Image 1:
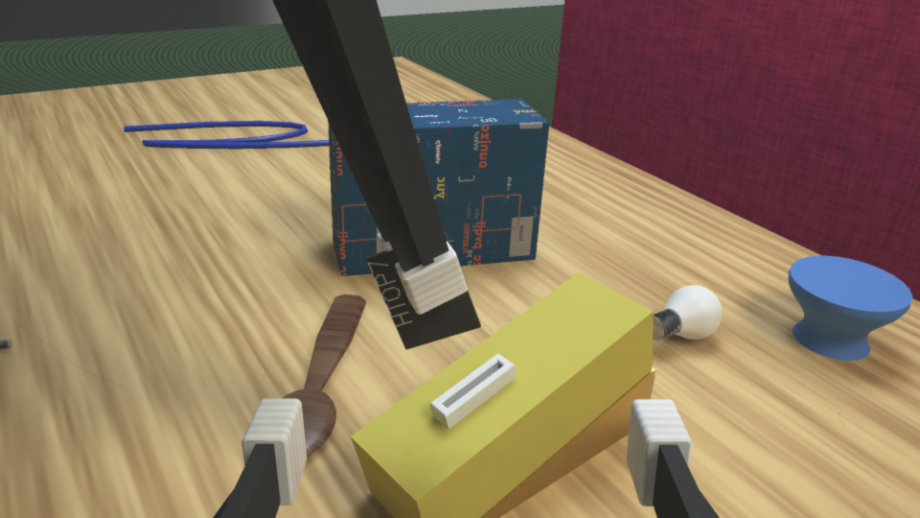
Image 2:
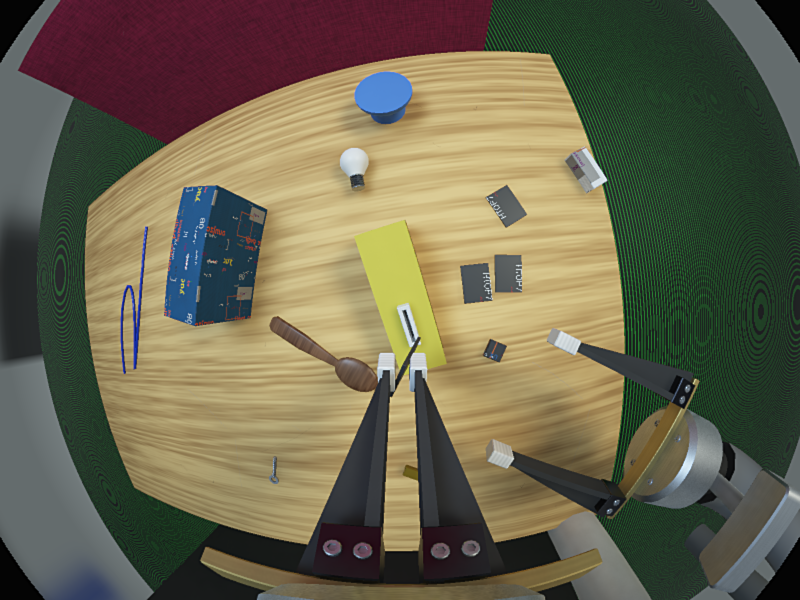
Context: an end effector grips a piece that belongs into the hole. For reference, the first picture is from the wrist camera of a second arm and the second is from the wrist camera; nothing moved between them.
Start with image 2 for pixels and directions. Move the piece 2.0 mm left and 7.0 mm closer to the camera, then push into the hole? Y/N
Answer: No. Swing the piece's rear end 16° right and 5° closer to the camera, pivoting on its leading end. Turn it 38° counterclockwise, as seen from its rear end. Then make that move, and slide it straight in.
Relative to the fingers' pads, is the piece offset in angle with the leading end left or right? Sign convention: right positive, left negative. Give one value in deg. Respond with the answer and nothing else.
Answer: +17
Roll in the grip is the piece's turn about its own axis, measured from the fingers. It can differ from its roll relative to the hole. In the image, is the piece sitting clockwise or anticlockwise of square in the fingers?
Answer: clockwise
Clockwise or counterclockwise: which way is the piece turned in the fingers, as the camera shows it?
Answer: clockwise
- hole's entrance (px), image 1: (472, 383)
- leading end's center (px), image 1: (443, 337)
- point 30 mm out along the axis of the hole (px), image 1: (459, 314)
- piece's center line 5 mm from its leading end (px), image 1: (437, 323)
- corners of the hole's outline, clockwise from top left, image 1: (441, 402), (497, 360), (503, 364), (446, 406)
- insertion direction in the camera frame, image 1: [0.14, 0.79, 0.60]
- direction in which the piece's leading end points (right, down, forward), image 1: [0.33, 0.86, 0.39]
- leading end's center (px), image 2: (412, 352)
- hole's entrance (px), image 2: (409, 326)
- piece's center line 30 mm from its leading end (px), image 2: (397, 379)
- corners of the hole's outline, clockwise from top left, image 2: (402, 311), (406, 309), (416, 342), (412, 343)
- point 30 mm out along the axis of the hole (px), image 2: (409, 344)
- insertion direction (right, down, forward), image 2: [0.03, -0.26, 0.97]
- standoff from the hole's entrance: 25.9 mm
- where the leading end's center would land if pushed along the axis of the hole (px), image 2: (412, 336)
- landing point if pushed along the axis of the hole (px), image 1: (456, 395)
